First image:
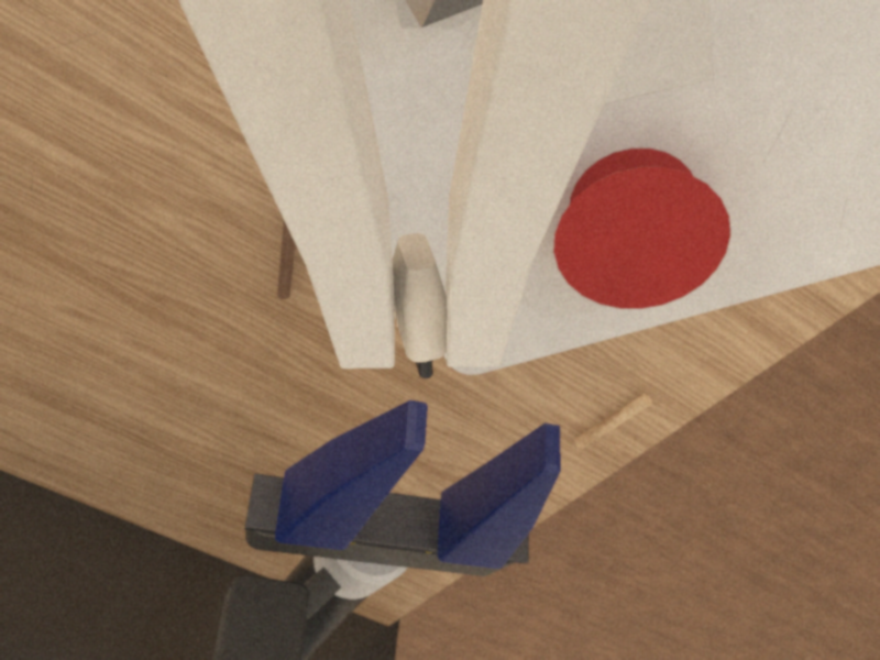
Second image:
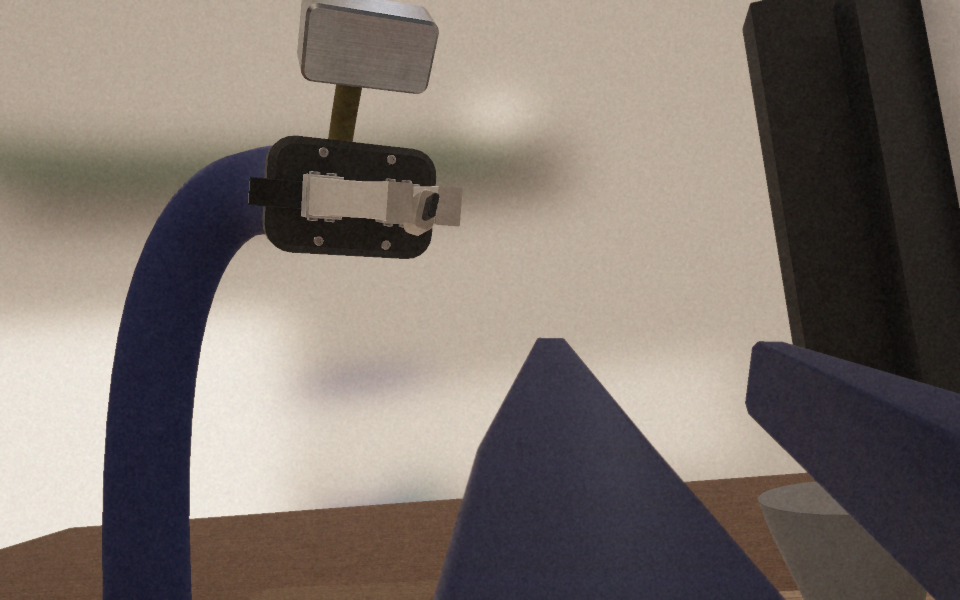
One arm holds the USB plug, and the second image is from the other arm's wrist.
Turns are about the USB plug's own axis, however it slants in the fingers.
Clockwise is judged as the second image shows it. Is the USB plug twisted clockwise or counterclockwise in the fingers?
Clockwise

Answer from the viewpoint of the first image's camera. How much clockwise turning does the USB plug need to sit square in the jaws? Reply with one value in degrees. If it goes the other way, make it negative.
13

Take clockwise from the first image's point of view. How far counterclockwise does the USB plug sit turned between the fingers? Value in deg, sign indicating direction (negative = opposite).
13

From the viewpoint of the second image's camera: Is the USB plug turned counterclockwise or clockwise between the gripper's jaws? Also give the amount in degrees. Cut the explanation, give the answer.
13° clockwise
